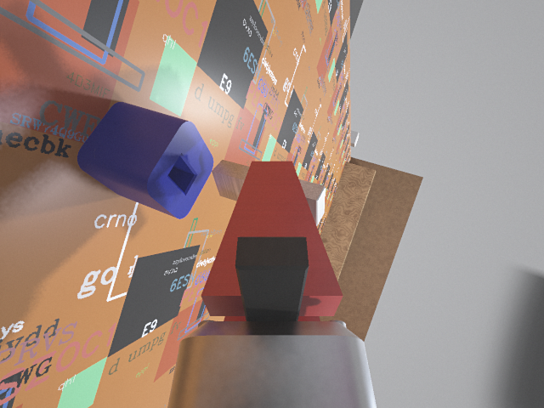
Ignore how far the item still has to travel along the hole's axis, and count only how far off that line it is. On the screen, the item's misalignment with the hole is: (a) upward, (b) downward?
(a) upward

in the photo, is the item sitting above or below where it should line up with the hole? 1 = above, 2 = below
1

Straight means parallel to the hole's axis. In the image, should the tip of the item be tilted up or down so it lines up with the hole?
up

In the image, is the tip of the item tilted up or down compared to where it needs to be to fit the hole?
down

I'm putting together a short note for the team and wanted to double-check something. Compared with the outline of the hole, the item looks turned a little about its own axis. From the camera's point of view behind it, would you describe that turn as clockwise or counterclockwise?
Clockwise

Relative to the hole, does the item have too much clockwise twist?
Yes.

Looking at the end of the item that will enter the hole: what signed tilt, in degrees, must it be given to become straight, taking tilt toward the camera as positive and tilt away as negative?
8°

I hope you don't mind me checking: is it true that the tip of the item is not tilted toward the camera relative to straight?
Yes

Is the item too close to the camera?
No.
